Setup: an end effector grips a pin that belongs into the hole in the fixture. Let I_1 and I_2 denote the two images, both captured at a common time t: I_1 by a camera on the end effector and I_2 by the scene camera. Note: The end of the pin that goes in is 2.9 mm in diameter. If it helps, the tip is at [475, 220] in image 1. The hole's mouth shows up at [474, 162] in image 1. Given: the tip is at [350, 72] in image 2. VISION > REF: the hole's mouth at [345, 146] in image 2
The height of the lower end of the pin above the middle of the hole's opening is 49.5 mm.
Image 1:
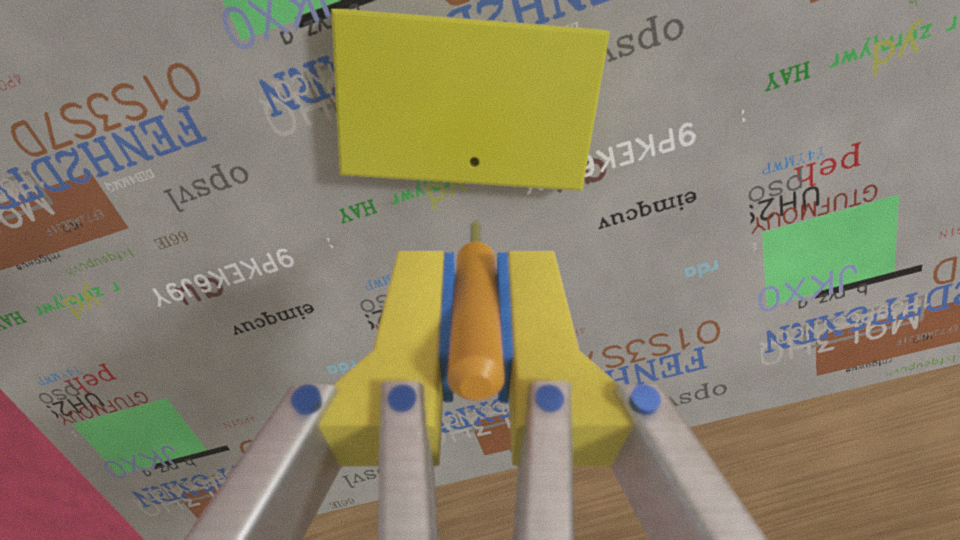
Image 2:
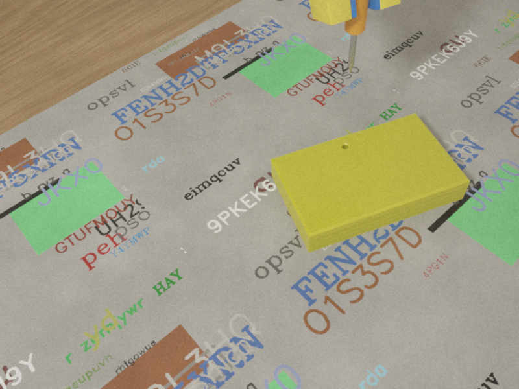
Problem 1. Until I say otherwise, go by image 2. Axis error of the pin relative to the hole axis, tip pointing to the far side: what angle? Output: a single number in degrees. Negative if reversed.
-0.4
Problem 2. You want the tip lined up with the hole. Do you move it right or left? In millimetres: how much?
1.3 mm right
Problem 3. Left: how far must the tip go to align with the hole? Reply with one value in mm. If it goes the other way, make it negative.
-1.3
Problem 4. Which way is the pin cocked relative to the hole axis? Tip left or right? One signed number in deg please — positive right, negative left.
-0.6
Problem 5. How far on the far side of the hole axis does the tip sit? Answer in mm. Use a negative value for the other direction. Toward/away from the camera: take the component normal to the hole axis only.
2.0
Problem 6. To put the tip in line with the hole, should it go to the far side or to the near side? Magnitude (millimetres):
2.0 mm to the near side
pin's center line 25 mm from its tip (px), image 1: [475, 261]
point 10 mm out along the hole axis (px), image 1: [474, 170]
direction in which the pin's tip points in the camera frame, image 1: [0.00, -0.46, 0.89]
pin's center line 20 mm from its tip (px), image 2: [354, 35]
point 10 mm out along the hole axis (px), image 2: [346, 133]
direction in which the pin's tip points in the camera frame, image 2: [0.06, 0.60, 0.80]
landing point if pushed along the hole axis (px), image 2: [343, 143]
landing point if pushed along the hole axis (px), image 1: [474, 169]
